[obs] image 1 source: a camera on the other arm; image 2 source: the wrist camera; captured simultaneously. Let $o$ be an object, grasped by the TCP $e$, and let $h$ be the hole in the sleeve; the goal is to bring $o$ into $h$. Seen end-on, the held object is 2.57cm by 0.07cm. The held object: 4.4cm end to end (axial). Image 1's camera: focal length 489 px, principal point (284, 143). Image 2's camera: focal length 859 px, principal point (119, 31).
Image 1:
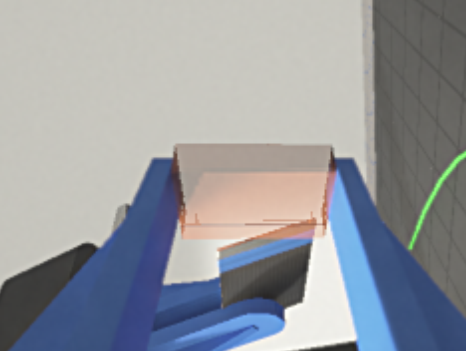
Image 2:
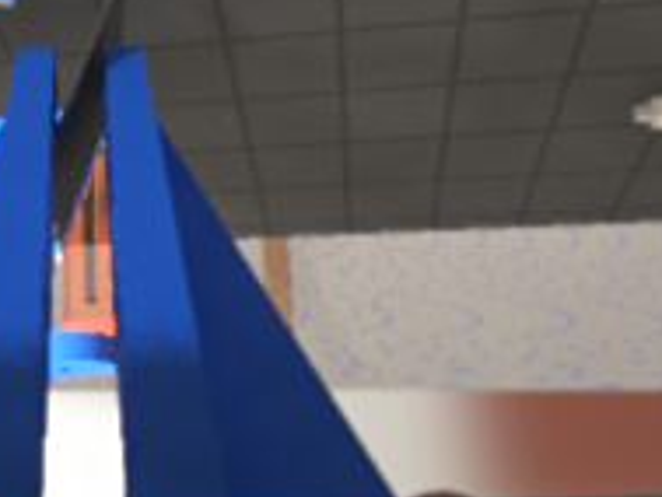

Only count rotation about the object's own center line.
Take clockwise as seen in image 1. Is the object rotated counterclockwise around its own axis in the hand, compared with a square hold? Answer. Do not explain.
yes
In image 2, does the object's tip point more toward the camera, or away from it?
away
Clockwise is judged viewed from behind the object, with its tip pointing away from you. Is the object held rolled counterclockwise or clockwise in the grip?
clockwise
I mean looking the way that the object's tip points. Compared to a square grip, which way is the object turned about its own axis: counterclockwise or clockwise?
clockwise
